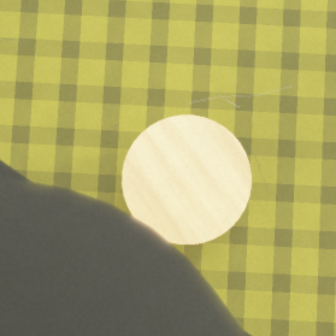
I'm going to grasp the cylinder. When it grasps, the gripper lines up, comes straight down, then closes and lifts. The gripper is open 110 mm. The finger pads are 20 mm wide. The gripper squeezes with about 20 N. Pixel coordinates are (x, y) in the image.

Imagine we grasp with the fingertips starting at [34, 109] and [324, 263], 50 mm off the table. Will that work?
Yes.
